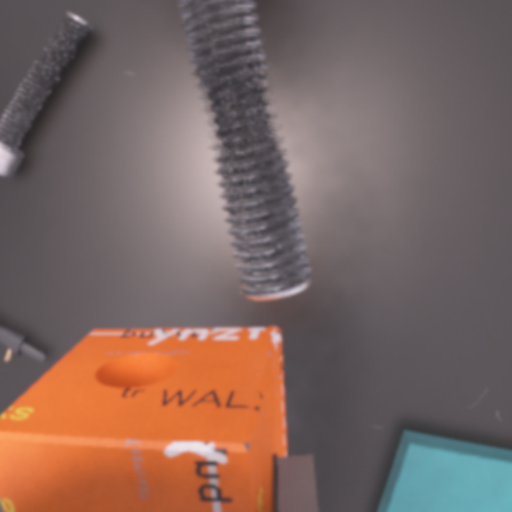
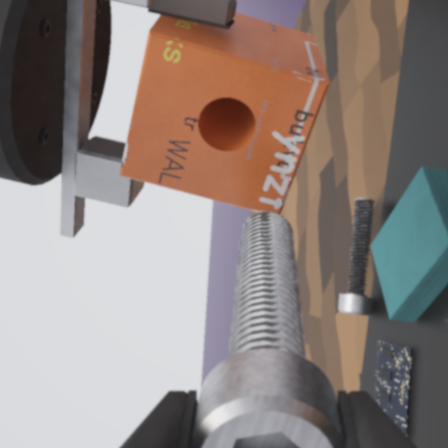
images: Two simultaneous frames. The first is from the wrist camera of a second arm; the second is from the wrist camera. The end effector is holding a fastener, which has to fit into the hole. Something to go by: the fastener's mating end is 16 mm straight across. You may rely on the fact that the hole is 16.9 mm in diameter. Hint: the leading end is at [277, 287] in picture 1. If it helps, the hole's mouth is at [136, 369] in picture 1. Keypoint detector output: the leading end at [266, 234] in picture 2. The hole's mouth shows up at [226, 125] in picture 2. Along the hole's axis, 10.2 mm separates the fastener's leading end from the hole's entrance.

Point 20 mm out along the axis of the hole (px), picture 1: [122, 271]
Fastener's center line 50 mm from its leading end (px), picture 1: [227, 54]
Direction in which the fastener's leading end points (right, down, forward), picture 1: [0.21, 0.92, 0.33]
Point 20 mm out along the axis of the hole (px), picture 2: [222, 154]
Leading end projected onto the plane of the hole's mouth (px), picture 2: [266, 216]
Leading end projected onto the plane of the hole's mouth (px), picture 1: [279, 332]

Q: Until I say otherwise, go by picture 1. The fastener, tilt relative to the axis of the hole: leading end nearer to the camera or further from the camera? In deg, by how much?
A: Further, 1°

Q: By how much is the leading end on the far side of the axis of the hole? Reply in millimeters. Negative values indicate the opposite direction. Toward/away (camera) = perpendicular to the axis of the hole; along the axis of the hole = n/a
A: +13

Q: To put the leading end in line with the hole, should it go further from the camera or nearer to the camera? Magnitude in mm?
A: Nearer, 13 mm

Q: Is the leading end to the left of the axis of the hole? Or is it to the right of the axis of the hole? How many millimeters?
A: Right, 30 mm

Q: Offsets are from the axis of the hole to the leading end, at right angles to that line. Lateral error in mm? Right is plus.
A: 30 mm

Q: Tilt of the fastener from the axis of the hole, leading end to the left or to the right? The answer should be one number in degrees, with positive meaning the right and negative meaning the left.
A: +8

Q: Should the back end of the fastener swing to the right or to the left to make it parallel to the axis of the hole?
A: Right

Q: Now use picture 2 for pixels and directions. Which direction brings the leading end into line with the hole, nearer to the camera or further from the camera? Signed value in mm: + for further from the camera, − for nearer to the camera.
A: -30
